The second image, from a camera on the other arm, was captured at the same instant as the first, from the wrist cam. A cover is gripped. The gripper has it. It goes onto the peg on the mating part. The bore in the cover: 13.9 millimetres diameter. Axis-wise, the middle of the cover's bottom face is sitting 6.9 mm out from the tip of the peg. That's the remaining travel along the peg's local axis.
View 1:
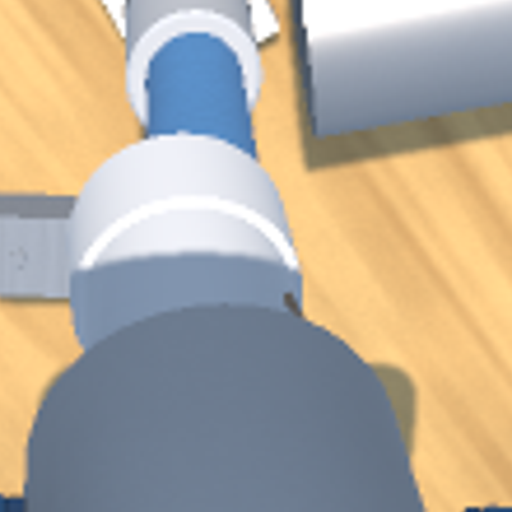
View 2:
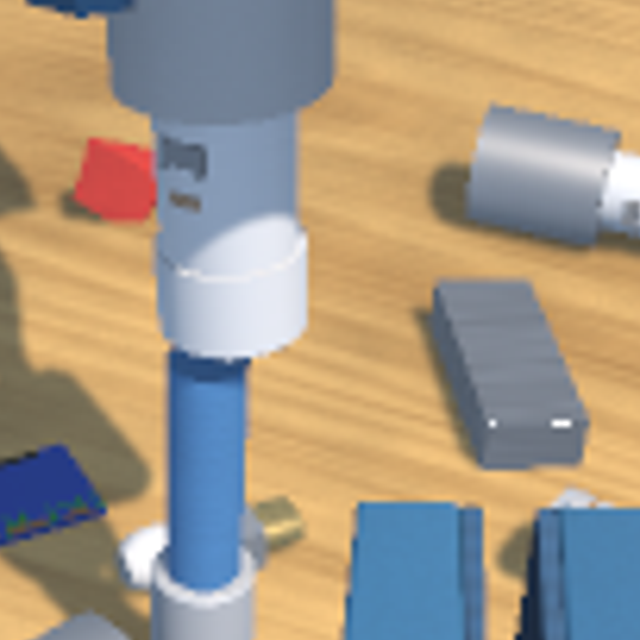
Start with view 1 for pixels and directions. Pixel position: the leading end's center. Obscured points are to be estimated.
(176, 236)
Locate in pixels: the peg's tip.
(208, 218)
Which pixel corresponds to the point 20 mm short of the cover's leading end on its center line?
(191, 336)
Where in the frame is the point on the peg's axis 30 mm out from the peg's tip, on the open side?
(222, 350)
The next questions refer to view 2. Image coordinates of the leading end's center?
(233, 319)
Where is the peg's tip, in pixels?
(208, 358)
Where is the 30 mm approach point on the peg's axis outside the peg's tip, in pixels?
(212, 191)
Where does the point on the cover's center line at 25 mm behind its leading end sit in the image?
(226, 175)
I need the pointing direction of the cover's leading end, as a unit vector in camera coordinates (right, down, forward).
[0.01, 0.74, 0.68]
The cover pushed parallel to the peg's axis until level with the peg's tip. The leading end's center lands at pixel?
(231, 355)
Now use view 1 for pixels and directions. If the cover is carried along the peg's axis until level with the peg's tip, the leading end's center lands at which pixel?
(175, 209)
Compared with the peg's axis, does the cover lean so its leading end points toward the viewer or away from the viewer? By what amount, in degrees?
Toward, 4°
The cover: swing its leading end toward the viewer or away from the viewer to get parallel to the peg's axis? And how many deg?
Away, 4°
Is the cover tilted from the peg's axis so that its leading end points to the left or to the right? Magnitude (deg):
Left, 2°
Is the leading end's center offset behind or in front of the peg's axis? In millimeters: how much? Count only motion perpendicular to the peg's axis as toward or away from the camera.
In front, 1 mm
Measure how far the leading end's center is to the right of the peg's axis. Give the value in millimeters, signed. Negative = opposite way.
-3
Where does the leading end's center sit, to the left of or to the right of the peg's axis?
Left
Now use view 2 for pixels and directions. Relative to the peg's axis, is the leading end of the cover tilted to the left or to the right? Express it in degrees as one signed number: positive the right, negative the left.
4
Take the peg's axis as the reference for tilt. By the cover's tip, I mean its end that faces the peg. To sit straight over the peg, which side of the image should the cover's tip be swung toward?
Left
